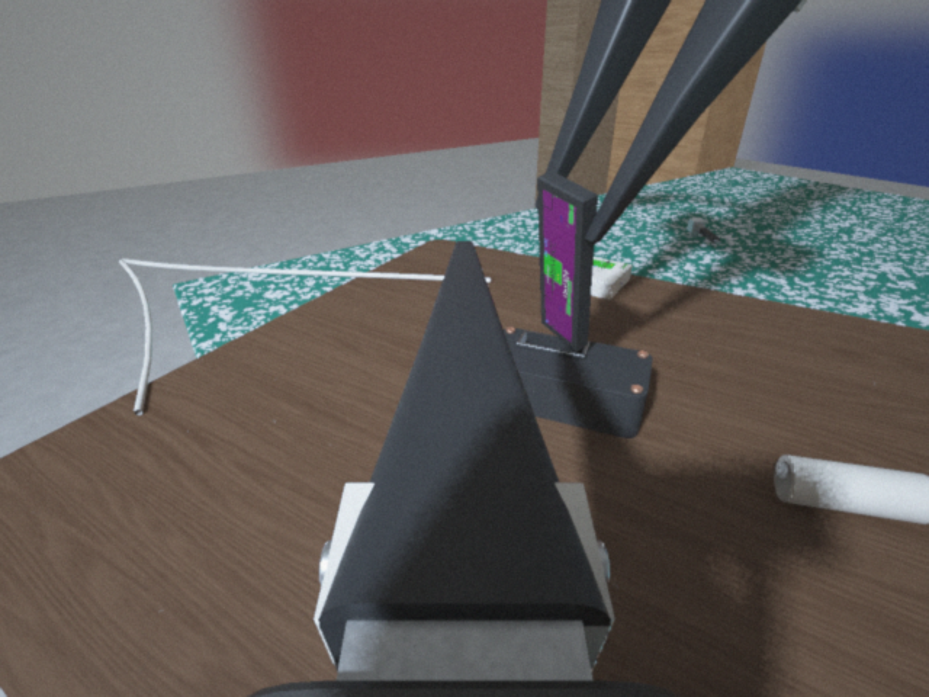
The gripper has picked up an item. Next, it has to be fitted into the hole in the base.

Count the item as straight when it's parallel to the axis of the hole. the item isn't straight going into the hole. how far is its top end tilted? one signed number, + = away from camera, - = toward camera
-16.5°
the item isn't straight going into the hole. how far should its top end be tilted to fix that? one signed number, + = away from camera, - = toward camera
+16.5°
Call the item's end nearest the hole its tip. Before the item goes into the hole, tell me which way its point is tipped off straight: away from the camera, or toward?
Away
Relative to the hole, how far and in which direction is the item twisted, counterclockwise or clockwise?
It's twisted 35.9° clockwise.
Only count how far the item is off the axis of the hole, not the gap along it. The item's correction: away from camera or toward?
Toward the camera.
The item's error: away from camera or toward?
Away from the camera.
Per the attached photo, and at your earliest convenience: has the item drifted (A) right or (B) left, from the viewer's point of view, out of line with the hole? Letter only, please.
A
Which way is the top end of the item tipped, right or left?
It's tipped left.
